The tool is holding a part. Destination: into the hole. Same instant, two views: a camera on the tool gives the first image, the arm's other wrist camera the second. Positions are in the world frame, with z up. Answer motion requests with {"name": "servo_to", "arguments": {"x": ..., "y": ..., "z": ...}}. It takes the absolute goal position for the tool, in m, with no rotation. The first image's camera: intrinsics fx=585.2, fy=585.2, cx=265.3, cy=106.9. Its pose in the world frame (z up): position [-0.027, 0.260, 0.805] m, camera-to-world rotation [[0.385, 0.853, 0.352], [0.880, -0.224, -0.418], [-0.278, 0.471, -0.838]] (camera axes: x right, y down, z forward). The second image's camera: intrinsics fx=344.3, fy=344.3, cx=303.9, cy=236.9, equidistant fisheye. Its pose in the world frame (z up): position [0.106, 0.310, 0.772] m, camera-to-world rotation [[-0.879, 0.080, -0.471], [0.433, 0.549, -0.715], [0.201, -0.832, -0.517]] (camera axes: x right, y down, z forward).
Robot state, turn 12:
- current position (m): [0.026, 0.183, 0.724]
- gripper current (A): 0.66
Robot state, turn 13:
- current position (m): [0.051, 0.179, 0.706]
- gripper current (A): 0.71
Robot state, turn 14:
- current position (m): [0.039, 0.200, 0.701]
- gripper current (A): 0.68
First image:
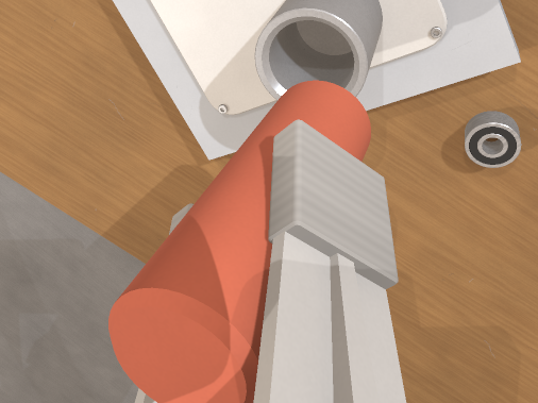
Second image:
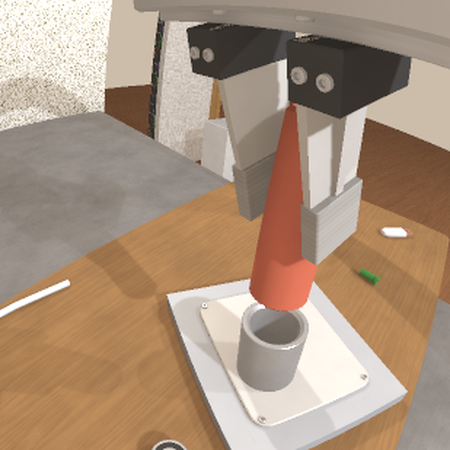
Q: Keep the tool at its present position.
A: {"name": "servo_to", "arguments": {"x": 0.039, "y": 0.200, "z": 0.701}}
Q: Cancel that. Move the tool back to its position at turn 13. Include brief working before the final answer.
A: Now at [0.039, 0.200, 0.701]
Move by [0.012, -0.021, 0.005]
x: 0.039 + 0.012 = 0.051
y: 0.200 - 0.021 = 0.179
z: 0.701 + 0.005 = 0.706
So: {"name": "servo_to", "arguments": {"x": 0.051, "y": 0.179, "z": 0.706}}
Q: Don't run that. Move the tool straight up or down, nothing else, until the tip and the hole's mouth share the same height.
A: {"name": "servo_to", "arguments": {"x": 0.039, "y": 0.200, "z": 0.670}}
